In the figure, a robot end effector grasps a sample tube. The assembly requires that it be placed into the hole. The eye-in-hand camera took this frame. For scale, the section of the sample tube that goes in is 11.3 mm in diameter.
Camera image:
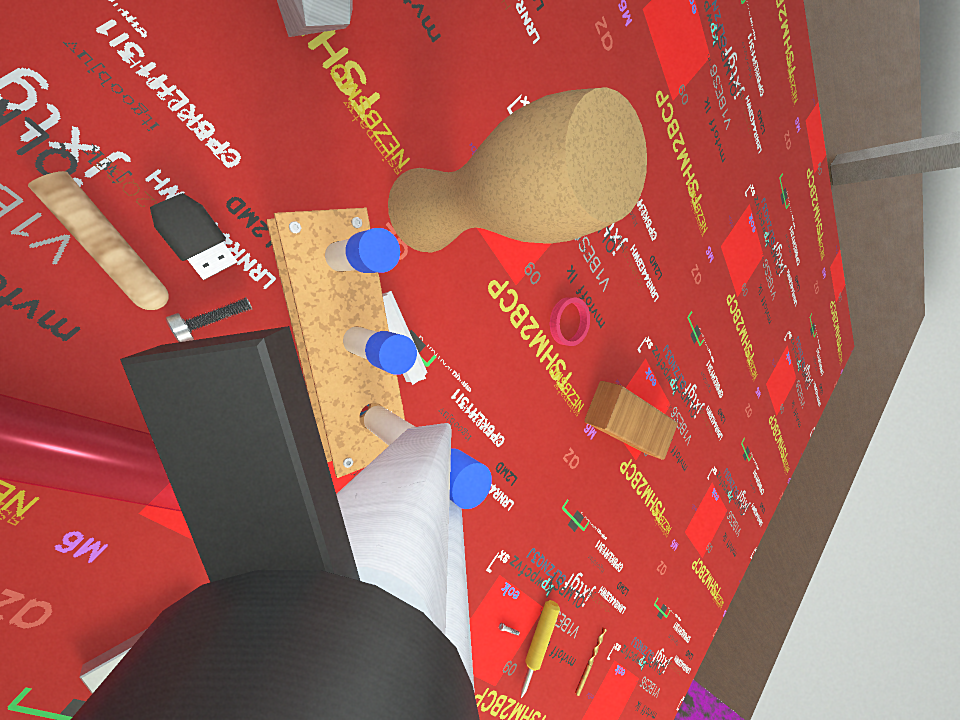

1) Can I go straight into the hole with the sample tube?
Yes. It's lined up and straight, so guide it straight in.
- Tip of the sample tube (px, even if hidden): [375, 417]
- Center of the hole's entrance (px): [372, 416]
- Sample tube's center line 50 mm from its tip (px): [431, 457]
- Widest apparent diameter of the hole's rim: 28 px
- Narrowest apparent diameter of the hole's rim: 24 px
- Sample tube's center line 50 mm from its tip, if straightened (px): [430, 457]
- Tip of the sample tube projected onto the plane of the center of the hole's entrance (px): [373, 415]
